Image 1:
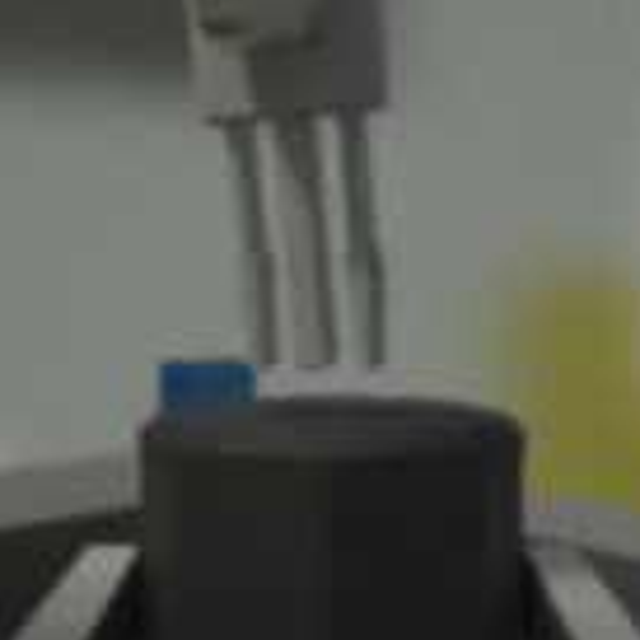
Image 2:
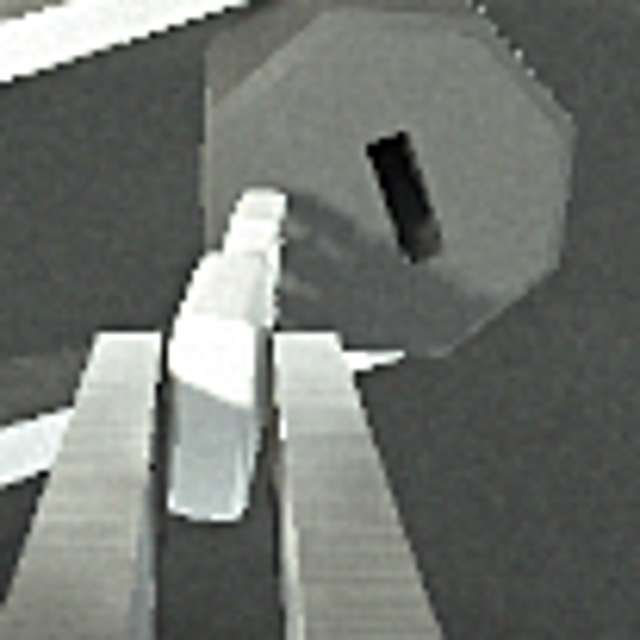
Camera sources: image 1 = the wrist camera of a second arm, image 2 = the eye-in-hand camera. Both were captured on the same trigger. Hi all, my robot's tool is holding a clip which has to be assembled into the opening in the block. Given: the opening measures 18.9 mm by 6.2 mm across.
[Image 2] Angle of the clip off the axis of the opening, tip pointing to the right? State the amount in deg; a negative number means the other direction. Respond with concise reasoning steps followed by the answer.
Tip at (261, 250)
30 mm back along its center line: (232, 344)
If it were straight, that would be at (274, 355)
The difference has a component of 37.9 px to the left
At about 8.81 px/mm, that's 37.9 / 8.81 = 4.3 mm
Its tail end leans asin(4.3 / 30) = 8° that way, so its tip points to the right
Answer: 8

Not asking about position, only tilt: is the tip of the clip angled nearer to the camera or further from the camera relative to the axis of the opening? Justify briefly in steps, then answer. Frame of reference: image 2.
Tip at (261, 250)
30 mm back along its center line: (232, 344)
If it were straight, that would be at (274, 355)
The difference has a component of 19.2 px nearer to the camera
At about 8.11 px/mm, that's 19.2 / 8.11 = 2.4 mm
Its tail end leans asin(2.4 / 30) = 5° that way, so its tip points further from the camera
Answer: further

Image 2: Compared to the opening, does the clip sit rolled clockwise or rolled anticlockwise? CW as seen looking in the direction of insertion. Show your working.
Across its tip, its midline runs from (241, 247) to (280, 252)
Matched to the opening, that would run from (242, 255) to (279, 244)
So it's rolled about 22° clockwise
Answer: clockwise

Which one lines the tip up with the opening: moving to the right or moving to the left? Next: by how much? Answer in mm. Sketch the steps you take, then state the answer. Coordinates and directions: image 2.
Tip at (261, 250), opening at (406, 199)
Gap along the axis ≈ 7.8 mm
Pushed straight in, it lands at (258, 227)
Its miss has a component of 150.5 px to the left
Scale that way ≈ 7.26 px/mm
Offset = 150.5 / 7.26 = 20.7 mm
Answer: right, 20.7 mm
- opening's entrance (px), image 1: (341, 410)
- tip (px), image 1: (318, 366)
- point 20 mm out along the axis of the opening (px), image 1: (341, 269)
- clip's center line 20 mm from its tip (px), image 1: (302, 203)
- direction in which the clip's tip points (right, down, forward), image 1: [0.09, 0.98, 0.19]
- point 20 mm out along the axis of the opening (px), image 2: (430, 257)
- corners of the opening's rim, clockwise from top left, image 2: (364, 144), (407, 129), (447, 252), (405, 266)
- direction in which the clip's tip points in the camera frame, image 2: [0.15, -0.24, 0.96]
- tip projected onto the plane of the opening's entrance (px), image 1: (318, 429)
